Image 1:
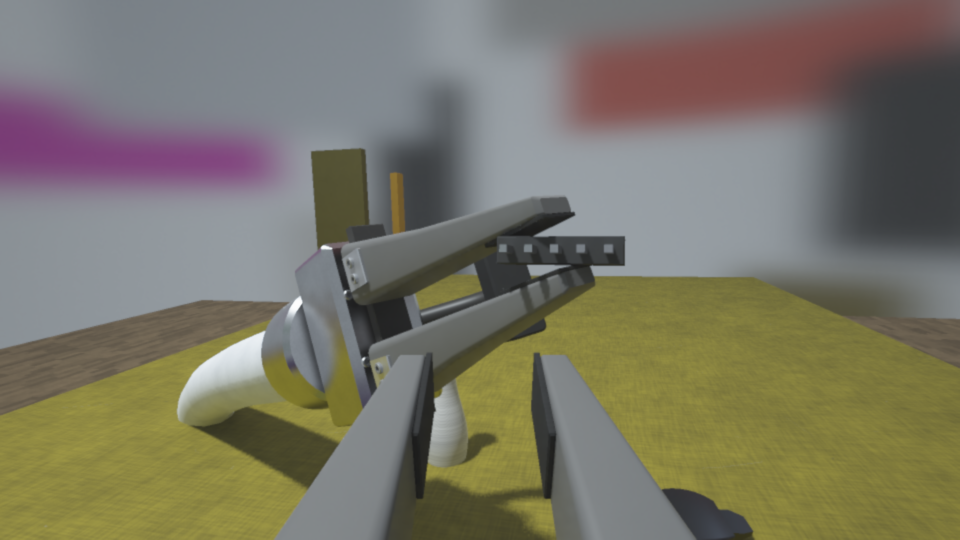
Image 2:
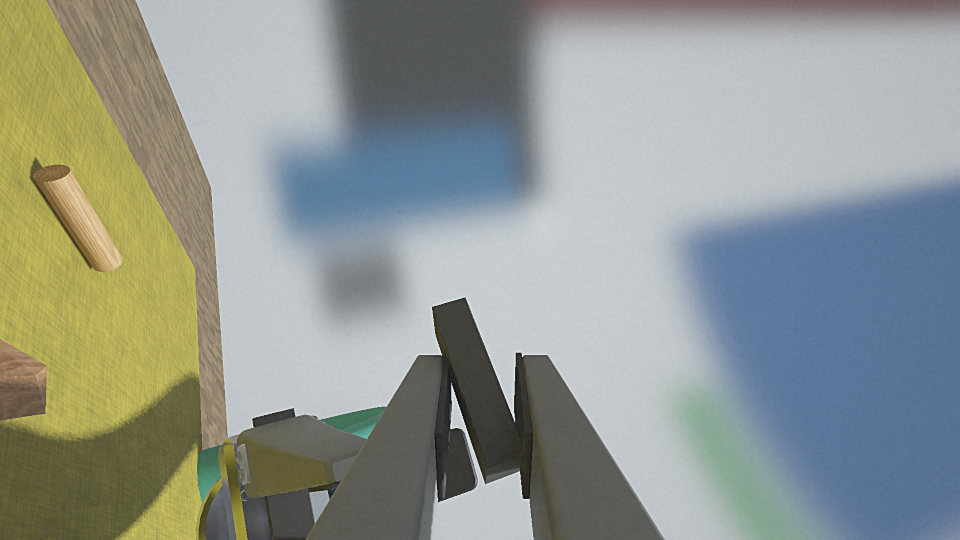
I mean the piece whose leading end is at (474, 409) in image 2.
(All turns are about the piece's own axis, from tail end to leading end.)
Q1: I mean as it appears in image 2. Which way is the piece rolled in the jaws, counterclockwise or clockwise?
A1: counterclockwise

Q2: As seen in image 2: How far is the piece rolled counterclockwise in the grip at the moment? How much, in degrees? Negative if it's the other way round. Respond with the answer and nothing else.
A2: +20
